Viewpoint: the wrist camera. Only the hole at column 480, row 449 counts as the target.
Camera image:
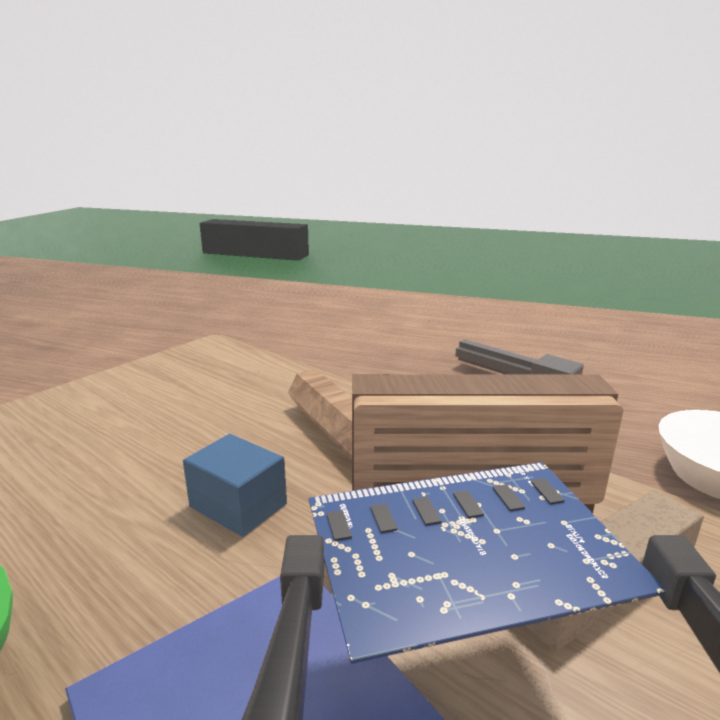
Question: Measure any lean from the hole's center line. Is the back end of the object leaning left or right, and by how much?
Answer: Right, 13°
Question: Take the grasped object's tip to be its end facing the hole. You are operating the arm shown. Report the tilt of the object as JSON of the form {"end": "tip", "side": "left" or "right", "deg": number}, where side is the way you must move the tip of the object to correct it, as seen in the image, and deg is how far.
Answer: {"end": "tip", "side": "right", "deg": 13}
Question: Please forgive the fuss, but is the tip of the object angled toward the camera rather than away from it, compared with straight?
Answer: Yes
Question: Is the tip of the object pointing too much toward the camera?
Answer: Yes
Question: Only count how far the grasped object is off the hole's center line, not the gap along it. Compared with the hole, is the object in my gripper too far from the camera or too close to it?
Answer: It's too close to the camera.
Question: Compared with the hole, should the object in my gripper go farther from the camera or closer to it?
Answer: It should go farther from the camera.
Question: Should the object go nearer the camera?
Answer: No
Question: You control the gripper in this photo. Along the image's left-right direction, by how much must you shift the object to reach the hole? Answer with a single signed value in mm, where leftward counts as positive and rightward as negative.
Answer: -20.8 mm
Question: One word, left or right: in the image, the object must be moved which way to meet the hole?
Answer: right
